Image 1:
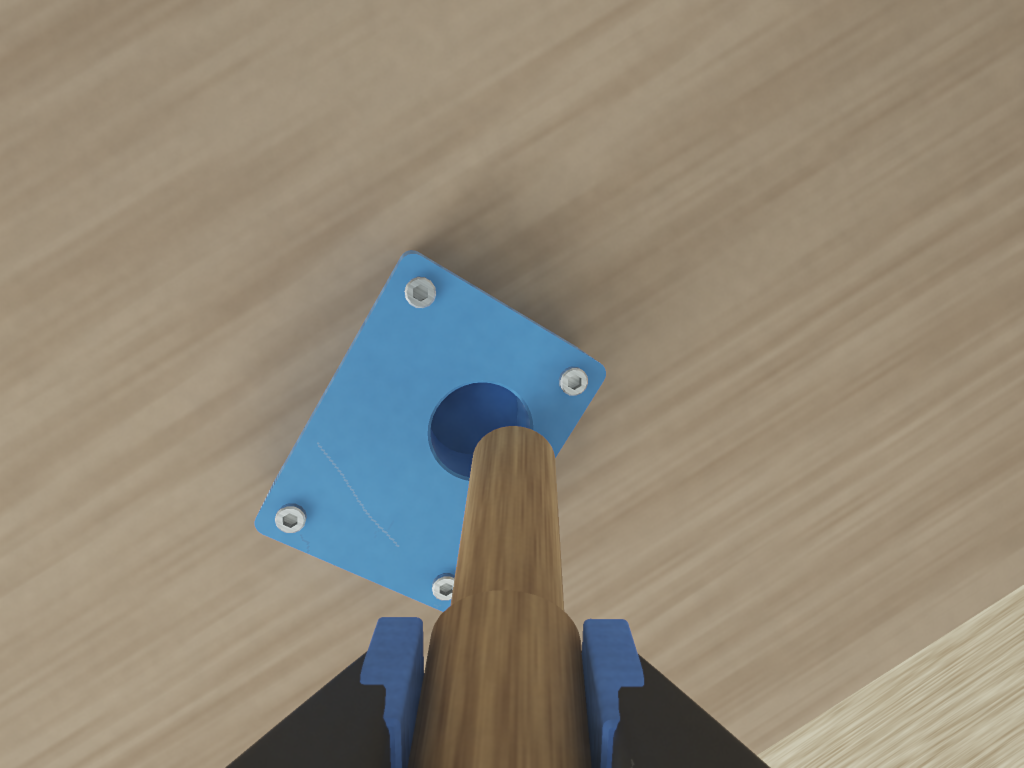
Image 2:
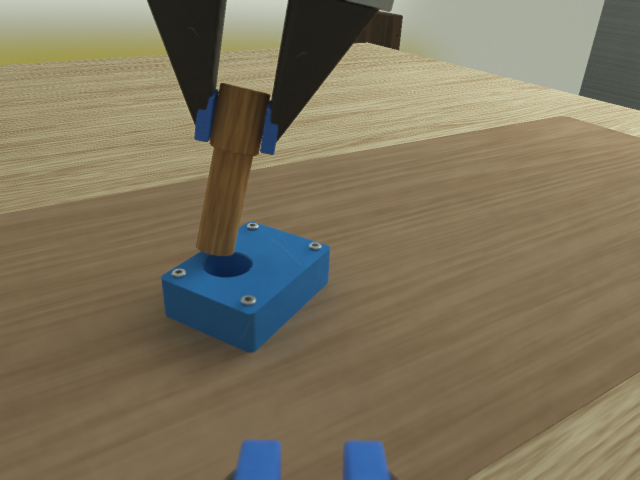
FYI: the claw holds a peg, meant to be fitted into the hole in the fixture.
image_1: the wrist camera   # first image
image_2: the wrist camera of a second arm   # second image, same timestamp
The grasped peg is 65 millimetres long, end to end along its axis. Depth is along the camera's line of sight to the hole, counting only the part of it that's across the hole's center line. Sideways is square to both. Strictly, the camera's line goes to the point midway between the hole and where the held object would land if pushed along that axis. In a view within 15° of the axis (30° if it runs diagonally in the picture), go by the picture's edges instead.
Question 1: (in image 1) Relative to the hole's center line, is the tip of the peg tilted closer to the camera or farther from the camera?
Closer
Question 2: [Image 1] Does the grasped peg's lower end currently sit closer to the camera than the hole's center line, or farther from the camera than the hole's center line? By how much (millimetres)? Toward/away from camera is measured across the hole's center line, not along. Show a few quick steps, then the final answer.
Image 1: tip at (514, 461), hole at (481, 432)
Image 2: tip at (215, 249), hole at (227, 264)
Let g be the gap along the axis, d the offset away from image 1's camera, and s the offset to the right in image 1
s ≈ 3.4 mm
In image 1 it looks 7.4 mm out along the axis: 0.34 g + 0.94 d - 0.04 s = 7.4
In image 2 it looks 6.3 mm out along the axis: 0.86 g + 0.5 d - 0.12 s = 6.3
Solving: g = 4.0 mm, d = 6.6 mm
Final answer: Farther, 6.6 mm
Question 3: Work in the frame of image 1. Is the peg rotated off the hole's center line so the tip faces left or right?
Right
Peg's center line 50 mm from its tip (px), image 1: (502, 705)
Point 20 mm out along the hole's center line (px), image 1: (496, 471)
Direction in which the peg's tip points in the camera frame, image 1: [0.03, -0.45, 0.89]
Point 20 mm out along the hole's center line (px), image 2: (225, 219)
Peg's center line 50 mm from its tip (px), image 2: (238, 127)
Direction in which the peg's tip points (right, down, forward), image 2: [-0.23, 0.94, 0.25]
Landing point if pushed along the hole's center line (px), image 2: (215, 257)
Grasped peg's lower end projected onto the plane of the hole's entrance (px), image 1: (510, 454)
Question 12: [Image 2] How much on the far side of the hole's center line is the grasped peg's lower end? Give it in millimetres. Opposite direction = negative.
+5.6
